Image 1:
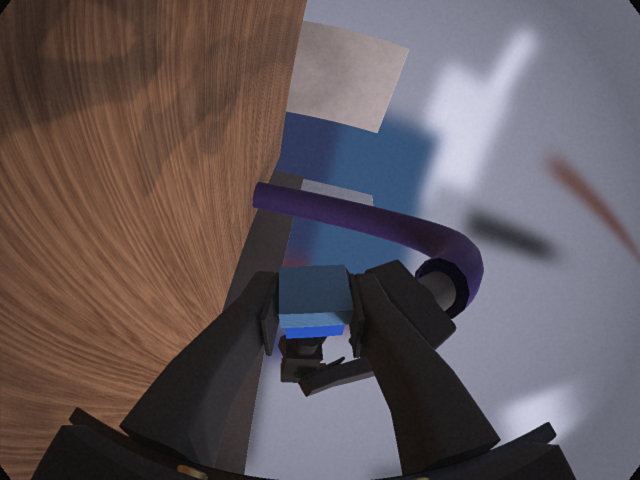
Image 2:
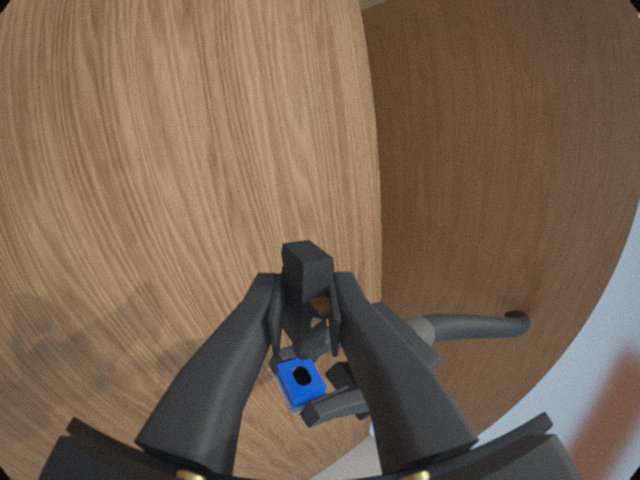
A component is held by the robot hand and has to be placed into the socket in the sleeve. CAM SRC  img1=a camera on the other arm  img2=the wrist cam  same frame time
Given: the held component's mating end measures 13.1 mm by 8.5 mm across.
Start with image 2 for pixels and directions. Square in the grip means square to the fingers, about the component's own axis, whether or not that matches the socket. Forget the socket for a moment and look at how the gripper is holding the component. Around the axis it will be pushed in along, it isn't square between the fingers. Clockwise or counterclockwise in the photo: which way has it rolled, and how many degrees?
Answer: counterclockwise, 27 degrees
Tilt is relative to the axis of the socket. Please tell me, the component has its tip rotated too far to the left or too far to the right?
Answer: Too far to the right.
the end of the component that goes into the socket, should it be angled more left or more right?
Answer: left
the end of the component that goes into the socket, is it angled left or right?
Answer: right
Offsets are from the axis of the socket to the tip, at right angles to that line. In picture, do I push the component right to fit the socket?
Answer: Yes
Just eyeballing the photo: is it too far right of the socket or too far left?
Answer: It's too far left.
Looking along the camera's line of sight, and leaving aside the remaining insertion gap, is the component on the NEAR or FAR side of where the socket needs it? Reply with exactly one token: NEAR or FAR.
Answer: FAR
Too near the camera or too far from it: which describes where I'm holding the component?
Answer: Too far from it.
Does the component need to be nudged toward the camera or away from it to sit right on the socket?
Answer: Toward it
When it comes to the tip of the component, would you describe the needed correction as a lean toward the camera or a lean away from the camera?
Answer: Away
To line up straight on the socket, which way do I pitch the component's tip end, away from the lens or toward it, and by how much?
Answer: Away from the lens, 10°
